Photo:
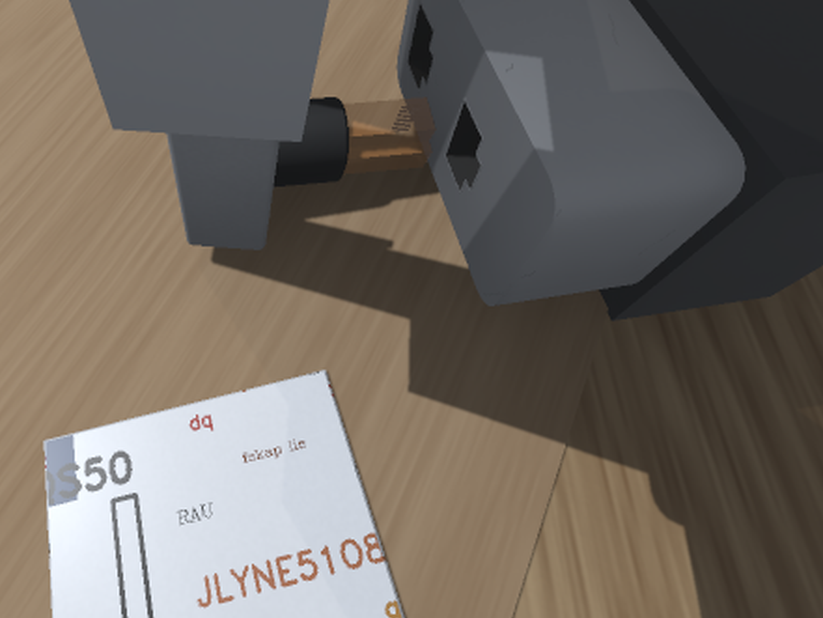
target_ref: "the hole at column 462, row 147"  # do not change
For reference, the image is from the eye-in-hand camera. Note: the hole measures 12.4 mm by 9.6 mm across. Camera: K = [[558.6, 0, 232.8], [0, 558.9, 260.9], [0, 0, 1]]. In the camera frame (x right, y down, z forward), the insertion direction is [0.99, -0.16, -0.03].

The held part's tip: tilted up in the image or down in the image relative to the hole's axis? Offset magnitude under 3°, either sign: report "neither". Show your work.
Tip at (421, 133)
20 mm back along its center line: (310, 142)
If it were straight, that would be at (310, 151)
The difference has a component of 8.6 px up in the image
At about 5.7 px/mm, that's 8.6 / 5.7 = 1.5 mm
Its rear end leans asin(1.5 / 20) = 4° that way, so its tip points down in the image
Answer: Down
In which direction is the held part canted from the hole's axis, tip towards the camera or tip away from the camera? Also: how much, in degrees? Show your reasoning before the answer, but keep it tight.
If it were straight, the held part would be seen about 72° from end-on
It's seen about 68° from end-on
Its rear end leans 72 - 68 = 4° towards the camera, so its tip points away from the camera
Answer: Away, 4°
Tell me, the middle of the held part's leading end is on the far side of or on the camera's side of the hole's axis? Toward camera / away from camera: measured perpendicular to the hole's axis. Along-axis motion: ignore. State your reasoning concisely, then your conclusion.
Tip at (421, 133), hole at (462, 147)
Gap along the axis ≈ 0.8 mm
Pushed straight in, it lands at (425, 132)
Its miss has a component of 34.8 px away from the camera
Scale that way ≈ 2.23 px/mm
Offset = 34.8 / 2.23 = 15.6 mm
Answer: Far side
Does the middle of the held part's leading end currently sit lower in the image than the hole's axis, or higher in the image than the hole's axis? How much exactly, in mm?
Higher, 3.4 mm
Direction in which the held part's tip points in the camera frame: [0.99, -0.09, 0.04]
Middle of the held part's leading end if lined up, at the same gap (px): (457, 148)
